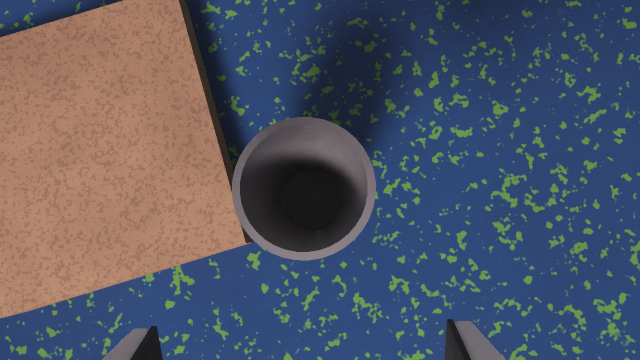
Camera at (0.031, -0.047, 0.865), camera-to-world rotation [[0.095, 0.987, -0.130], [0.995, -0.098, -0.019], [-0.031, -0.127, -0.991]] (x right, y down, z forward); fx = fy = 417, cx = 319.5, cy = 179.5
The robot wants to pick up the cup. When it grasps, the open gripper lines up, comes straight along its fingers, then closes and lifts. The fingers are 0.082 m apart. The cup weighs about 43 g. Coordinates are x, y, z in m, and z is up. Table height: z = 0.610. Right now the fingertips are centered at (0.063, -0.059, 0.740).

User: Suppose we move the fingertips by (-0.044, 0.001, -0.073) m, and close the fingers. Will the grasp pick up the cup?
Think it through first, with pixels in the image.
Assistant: Open fingertips: (222, 212) and (393, 207)
Their height above the table: 0.056 m
Way in: clear.
The fingers overlap it by 0.025 m from their tips.
Width at the pads: 0.059 m
Once gripped, the pads press on it about 15° from head-on.
Weight: about 43 g
Center of mass: (308, 195)
The pads can hold that.
Answer: Yes.

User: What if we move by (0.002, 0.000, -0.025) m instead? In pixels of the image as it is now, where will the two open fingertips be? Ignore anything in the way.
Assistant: (191, 335) and (426, 330)

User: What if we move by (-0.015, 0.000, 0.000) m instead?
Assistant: (159, 296) and (438, 289)

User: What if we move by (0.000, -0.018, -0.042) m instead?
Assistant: (159, 324) and (368, 319)
